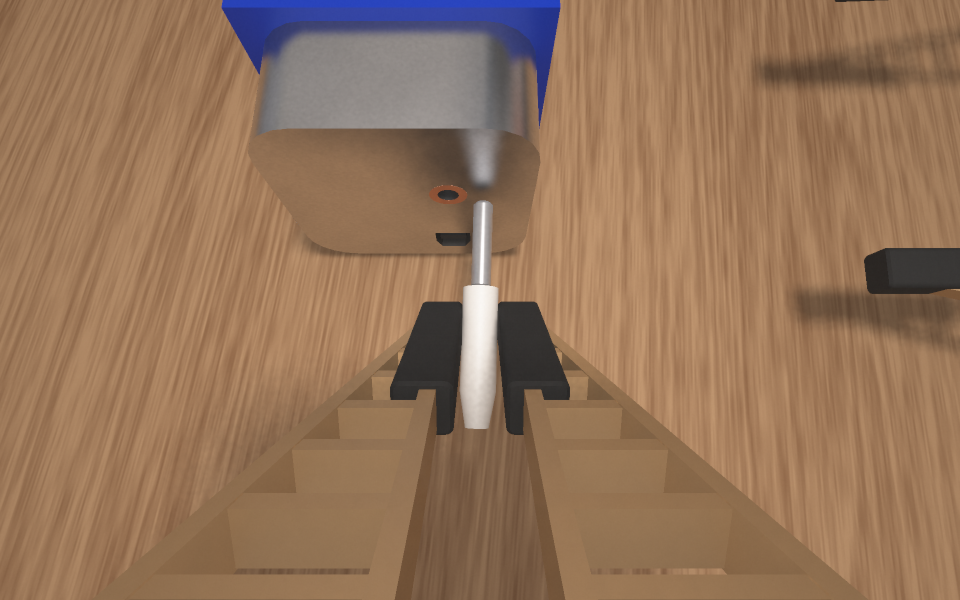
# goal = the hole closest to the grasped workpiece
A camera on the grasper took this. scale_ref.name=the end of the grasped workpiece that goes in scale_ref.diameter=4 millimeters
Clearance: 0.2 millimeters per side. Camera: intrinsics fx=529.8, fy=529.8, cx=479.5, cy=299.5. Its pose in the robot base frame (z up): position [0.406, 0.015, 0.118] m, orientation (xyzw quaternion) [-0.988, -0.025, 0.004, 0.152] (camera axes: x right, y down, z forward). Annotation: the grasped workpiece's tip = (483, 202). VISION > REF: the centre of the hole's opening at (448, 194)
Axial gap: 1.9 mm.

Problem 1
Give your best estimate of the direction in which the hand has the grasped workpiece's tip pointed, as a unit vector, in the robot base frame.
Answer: [-0.02, 0.99, 0.15]

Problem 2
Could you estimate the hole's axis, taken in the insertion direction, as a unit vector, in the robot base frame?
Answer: [-0.05, 1.00, 0.00]

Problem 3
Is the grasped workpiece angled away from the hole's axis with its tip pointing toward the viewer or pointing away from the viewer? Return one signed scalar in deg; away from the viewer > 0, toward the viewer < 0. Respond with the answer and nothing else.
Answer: -9

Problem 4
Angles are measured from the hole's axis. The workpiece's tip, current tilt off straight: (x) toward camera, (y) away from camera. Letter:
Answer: x

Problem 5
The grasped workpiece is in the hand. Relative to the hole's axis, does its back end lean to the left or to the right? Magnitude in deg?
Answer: 1° left

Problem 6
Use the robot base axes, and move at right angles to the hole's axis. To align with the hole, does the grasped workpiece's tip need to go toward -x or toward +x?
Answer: -x

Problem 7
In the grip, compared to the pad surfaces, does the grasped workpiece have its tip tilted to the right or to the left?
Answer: right

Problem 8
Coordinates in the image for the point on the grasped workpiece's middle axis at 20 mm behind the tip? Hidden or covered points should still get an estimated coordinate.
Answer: (480, 298)

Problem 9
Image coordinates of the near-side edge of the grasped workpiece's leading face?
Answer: (483, 200)

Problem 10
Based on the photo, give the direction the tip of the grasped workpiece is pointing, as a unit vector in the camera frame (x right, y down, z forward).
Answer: [0.03, -0.99, 0.15]

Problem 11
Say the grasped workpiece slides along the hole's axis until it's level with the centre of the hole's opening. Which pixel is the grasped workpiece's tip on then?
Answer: (483, 194)

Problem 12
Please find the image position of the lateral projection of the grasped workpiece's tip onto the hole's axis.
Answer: (448, 203)
